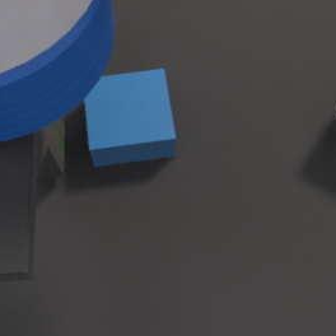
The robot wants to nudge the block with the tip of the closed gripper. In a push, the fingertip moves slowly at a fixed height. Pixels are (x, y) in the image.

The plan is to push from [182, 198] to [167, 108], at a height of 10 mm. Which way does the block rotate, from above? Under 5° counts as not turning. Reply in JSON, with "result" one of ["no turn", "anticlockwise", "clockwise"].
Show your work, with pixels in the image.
In the image, it goes mostly up.
The center of mass is at [129, 117].
The push's line passes right of the center of mass.
Pushing up, right of the center of mass, turns it counterclockwise.
Answer: {"result": "anticlockwise"}
